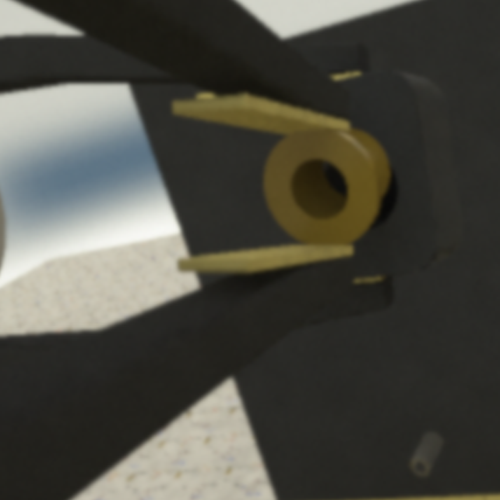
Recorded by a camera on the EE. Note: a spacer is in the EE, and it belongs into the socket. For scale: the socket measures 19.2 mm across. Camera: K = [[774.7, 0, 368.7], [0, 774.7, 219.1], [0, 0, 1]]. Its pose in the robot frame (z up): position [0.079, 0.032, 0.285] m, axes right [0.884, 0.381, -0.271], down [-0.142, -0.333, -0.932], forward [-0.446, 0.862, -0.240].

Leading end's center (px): [350, 169]
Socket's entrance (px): [358, 189]
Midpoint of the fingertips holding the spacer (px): [322, 189]
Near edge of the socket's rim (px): [397, 184]
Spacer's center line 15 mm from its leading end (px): [323, 186]
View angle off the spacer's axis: 25.6°
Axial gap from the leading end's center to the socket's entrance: 7.5 mm
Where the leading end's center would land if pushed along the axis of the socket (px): [362, 168]
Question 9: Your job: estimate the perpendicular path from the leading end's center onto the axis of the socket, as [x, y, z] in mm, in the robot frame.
[-1.8, -1.2, -4.5]
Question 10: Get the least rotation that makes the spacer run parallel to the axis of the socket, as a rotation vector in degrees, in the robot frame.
[-11, -1, 2]
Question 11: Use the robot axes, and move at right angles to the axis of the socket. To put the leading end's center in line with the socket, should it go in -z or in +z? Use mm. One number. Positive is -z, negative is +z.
4.5
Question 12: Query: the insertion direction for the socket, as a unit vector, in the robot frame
[-0.09, 0.97, -0.22]
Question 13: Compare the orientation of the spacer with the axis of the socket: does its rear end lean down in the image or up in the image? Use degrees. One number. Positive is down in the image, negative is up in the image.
11.0
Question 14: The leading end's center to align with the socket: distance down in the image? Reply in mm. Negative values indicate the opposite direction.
4.8
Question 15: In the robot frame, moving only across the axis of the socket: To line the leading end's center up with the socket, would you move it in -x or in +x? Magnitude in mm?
-x, 1.8 mm
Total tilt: 11.1°
